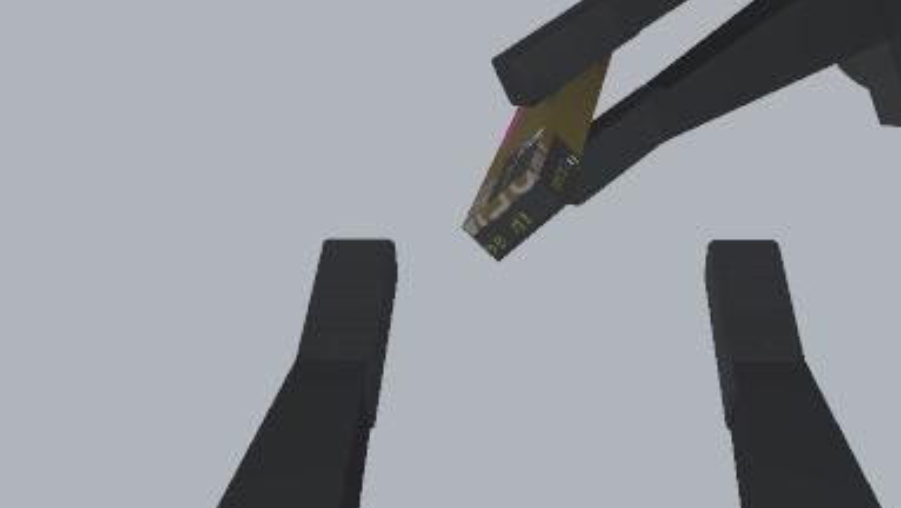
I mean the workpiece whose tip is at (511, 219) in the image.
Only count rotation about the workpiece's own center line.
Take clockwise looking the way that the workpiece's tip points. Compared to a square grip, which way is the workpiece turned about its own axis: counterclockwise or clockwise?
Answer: clockwise

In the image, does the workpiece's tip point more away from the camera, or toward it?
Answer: toward
